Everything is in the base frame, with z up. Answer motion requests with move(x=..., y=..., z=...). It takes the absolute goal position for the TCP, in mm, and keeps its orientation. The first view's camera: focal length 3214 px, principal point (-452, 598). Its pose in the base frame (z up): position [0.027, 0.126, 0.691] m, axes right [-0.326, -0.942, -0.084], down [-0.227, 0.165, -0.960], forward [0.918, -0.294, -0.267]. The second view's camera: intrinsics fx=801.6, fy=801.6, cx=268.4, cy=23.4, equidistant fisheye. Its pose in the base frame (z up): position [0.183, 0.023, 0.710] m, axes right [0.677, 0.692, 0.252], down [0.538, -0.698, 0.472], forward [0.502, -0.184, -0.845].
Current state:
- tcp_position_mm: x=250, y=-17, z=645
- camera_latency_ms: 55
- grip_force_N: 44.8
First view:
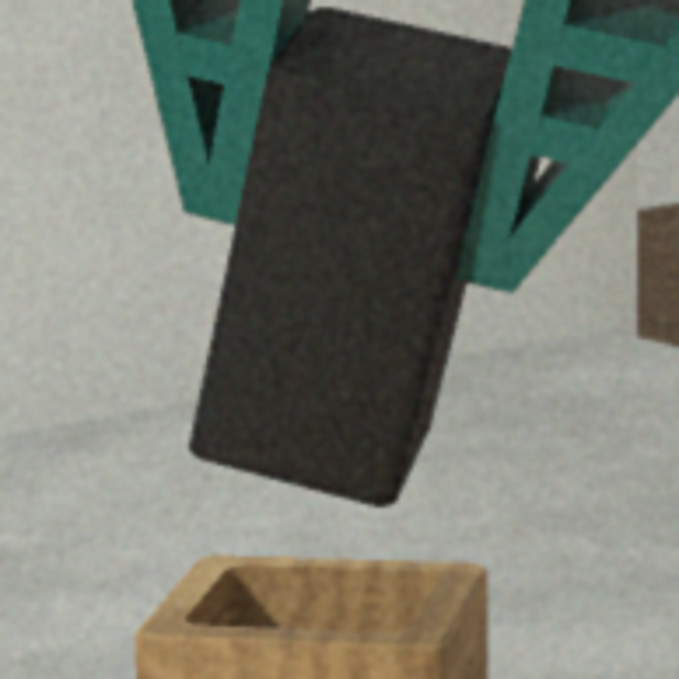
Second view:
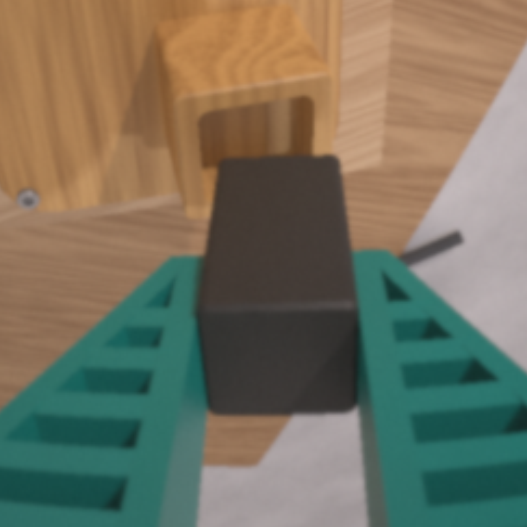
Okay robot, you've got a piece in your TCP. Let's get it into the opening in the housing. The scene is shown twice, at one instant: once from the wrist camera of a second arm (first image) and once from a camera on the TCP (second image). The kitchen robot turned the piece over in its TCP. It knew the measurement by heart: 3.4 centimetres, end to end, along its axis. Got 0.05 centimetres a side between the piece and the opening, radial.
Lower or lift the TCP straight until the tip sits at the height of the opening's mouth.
move(x=250, y=-17, z=632)
